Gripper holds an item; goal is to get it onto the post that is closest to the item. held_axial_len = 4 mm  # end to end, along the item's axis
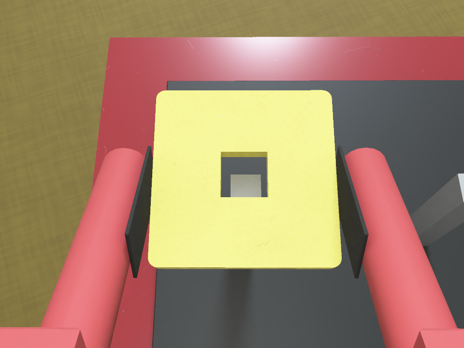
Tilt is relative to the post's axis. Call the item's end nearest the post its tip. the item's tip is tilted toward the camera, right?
no
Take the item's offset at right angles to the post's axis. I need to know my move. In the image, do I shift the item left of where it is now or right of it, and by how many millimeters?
Right of it, 0.6 mm
